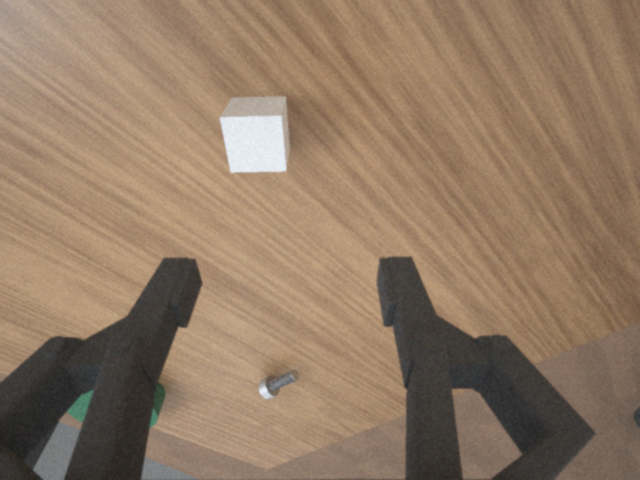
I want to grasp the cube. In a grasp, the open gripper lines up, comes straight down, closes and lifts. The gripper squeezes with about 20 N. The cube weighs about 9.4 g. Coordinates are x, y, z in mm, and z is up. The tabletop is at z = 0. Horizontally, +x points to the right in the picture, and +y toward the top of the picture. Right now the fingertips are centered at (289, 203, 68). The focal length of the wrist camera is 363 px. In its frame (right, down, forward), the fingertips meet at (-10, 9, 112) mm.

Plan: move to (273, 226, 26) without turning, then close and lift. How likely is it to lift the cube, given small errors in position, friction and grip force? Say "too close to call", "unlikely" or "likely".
unlikely

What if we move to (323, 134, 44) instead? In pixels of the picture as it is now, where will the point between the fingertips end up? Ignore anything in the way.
(369, 337)

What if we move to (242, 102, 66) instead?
(202, 416)

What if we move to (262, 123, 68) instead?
(236, 399)
